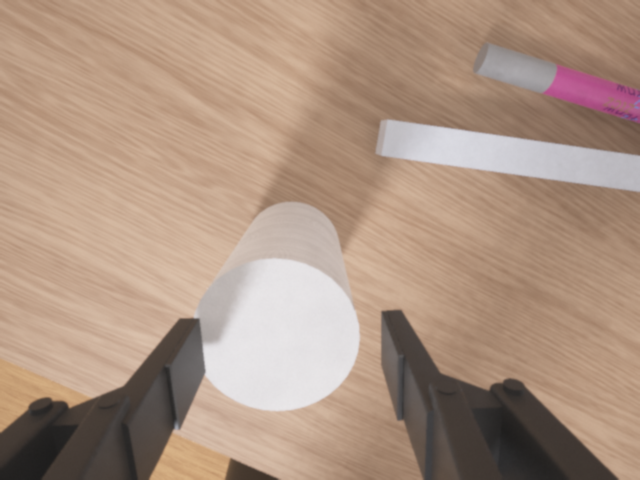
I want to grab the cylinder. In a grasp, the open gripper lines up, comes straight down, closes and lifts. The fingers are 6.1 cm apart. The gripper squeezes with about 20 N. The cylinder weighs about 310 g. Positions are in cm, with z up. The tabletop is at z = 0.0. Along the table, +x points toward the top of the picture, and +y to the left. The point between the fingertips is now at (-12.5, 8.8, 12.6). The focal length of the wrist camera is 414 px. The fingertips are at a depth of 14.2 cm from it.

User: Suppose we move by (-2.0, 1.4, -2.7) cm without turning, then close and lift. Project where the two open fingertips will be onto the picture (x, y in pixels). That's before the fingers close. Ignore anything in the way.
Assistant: (189, 356) and (336, 350)

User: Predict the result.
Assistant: A finger hits the cylinder on the way in.

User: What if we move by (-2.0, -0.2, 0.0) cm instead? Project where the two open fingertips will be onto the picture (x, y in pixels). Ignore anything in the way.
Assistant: (213, 396) and (384, 389)

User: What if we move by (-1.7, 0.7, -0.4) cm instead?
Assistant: (190, 382) and (358, 375)

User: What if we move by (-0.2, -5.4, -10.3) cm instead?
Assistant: (341, 259) and (444, 255)

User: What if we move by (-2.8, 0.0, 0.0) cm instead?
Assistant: (208, 414) and (377, 407)

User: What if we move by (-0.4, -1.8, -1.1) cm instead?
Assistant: (260, 340) and (424, 334)
